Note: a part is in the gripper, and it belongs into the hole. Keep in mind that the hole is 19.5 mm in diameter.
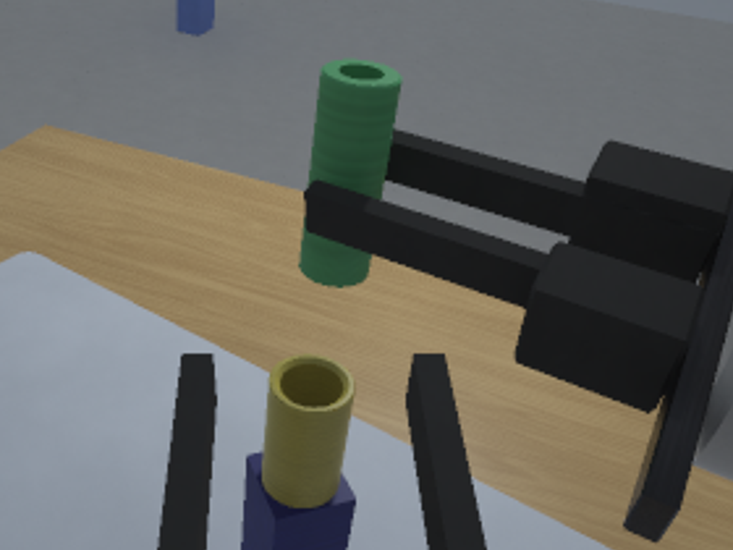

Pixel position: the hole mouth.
(312, 381)

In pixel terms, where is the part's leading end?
(333, 267)

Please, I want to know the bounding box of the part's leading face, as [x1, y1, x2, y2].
[298, 249, 368, 287]

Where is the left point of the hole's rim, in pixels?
(280, 377)

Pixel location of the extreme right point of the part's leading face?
(368, 272)

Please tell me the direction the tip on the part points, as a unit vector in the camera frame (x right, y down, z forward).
[-0.08, 0.82, 0.57]

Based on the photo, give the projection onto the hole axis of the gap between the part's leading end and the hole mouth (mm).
42.2 mm

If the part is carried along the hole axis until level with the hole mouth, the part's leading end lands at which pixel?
(318, 383)

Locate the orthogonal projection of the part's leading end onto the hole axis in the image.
(326, 265)

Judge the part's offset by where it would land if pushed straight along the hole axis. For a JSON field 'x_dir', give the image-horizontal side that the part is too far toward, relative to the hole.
right

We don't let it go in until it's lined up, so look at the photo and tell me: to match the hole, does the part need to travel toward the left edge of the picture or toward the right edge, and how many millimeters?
Toward the left edge, 2.1 mm

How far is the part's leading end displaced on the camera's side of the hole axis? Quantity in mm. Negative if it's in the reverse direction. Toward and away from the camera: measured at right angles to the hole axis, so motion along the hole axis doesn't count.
+0.6
